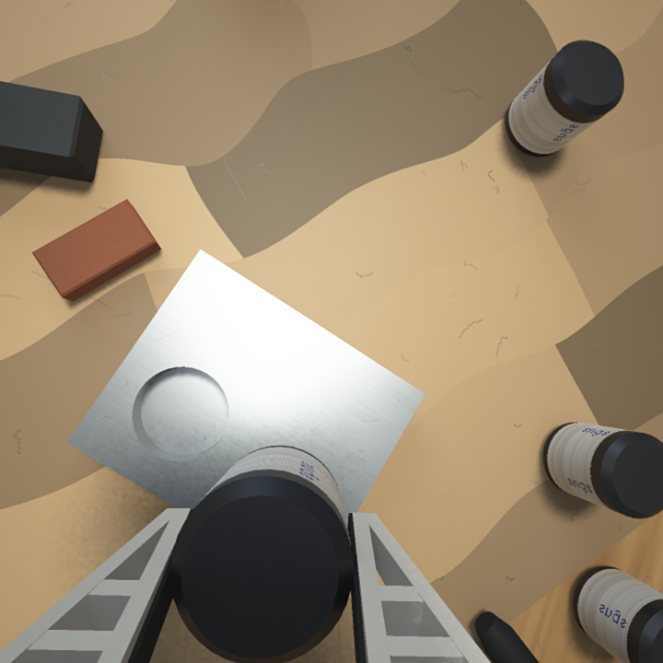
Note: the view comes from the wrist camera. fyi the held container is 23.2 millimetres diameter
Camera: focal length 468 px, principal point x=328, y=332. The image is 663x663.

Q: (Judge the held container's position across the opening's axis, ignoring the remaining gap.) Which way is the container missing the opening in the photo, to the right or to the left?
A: It's missing it to the right.
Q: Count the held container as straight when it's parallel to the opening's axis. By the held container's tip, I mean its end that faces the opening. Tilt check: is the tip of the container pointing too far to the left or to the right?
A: right
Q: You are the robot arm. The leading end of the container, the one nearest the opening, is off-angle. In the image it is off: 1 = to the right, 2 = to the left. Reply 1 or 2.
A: 1
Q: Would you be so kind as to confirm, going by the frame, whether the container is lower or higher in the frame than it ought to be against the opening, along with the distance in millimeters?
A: Lower, 14.1 mm
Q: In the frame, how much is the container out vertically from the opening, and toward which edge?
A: 14.1 mm, toward the bottom edge
